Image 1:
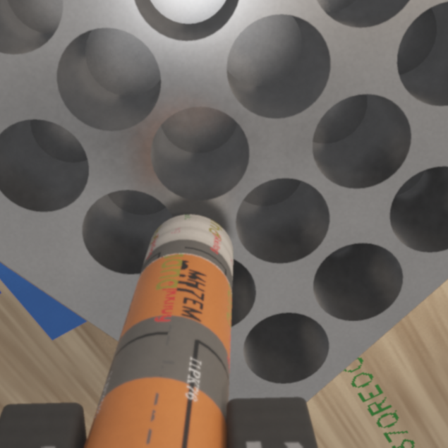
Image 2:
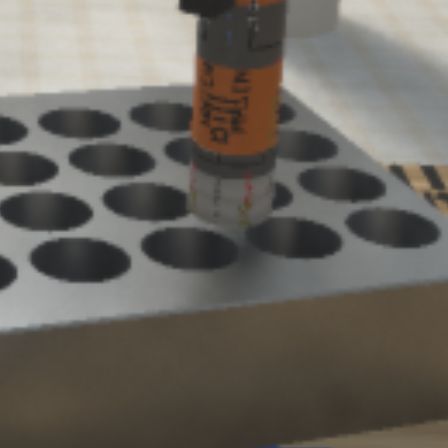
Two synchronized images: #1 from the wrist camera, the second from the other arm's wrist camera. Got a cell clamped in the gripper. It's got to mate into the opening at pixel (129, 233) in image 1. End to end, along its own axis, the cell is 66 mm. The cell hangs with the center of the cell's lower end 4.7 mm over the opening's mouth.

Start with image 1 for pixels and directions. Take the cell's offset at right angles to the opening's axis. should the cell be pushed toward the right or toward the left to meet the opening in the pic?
toward the left
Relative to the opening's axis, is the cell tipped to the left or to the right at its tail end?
left
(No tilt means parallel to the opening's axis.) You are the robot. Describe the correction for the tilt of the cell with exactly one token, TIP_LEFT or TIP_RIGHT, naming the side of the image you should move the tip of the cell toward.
TIP_LEFT
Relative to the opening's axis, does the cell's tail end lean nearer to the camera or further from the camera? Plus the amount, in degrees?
further, 1°
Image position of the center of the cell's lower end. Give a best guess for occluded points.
x=191, y=251
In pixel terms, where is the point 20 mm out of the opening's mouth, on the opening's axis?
x=118, y=280
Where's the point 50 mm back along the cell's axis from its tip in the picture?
x=160, y=428
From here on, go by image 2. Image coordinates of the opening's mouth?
x=189, y=248
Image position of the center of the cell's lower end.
x=229, y=208
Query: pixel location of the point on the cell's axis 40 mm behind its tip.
x=240, y=37
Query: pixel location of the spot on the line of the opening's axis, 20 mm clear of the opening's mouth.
x=197, y=160
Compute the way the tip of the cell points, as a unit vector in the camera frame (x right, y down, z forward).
[-0.03, 0.92, 0.38]
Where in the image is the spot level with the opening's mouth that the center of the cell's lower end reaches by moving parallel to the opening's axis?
x=227, y=228
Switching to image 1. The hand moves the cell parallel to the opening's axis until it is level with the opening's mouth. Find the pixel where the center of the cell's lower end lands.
x=191, y=241
